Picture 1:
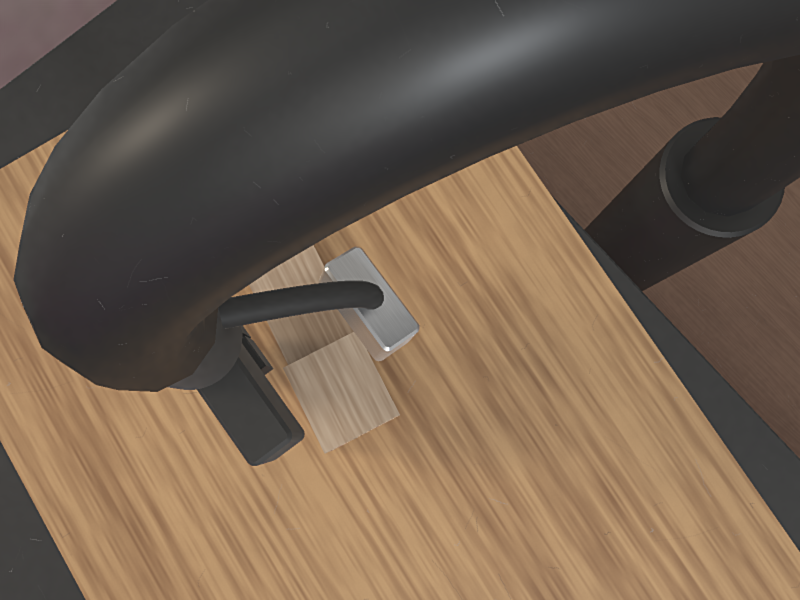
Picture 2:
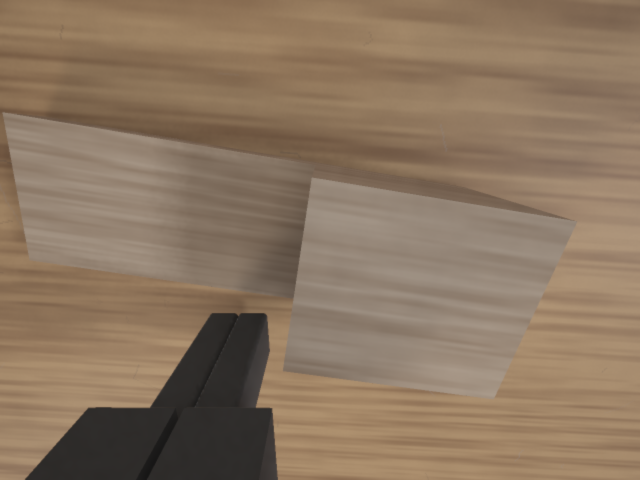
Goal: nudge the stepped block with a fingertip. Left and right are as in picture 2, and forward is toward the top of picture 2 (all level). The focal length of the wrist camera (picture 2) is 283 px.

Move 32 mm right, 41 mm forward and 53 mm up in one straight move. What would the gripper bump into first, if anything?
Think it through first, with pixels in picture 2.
Path of the gripper's tip: [240, 333] to [303, 329]
Height above the table: 10 mm to 62 mm
After 31 mm, a finger hits the stepped block at [286, 353].
Answer: The stepped block
